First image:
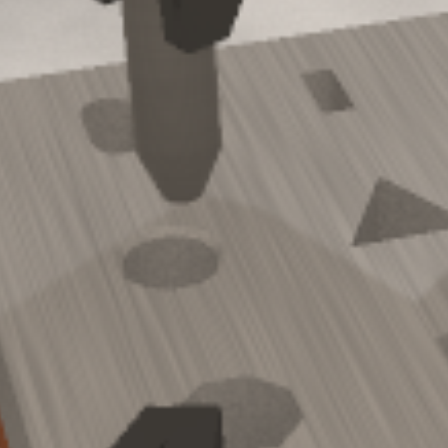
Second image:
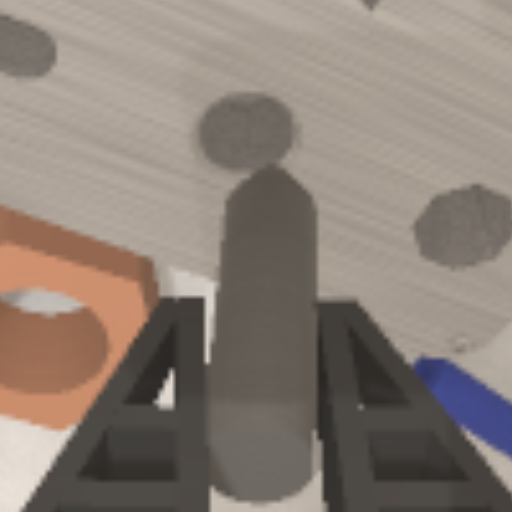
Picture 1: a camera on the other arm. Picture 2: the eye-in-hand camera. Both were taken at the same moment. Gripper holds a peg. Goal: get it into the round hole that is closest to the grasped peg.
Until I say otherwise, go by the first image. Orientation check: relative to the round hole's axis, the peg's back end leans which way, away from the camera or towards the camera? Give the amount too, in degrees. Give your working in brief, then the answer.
Leading end at [182, 193]
20 mm back along its center line: [171, 55]
If it were straight, that would be at [174, 62]
The difference has a component of 7.8 px away from the camera
At about 3.83 px/mm, that's 7.8 / 3.83 = 2.0 mm
Its back end leans asin(2.0 / 20) = 6° that way, so its leading end points towards the camera
So: 6 degrees away

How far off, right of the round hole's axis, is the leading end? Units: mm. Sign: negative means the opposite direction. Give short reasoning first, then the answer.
Leading end at [182, 193], round hole at [170, 256]
Gap along the axis ≈ 11.1 mm
Pushed straight in, it lands at [187, 262]
Its miss has a component of 16.6 px right
Scale that way ≈ 7.29 px/mm
Offset = 16.6 / 7.29 = 2.3 mm
So: 2.3
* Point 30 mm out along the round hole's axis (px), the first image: [156, 65]
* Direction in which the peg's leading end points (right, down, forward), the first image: [0.03, 0.85, 0.53]
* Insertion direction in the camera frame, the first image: [0.00, 0.79, 0.61]
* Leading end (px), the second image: [271, 182]
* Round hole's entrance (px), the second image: [247, 138]
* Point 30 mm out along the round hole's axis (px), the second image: [259, 285]
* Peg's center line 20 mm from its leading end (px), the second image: [267, 279]
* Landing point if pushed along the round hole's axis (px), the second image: [266, 133]
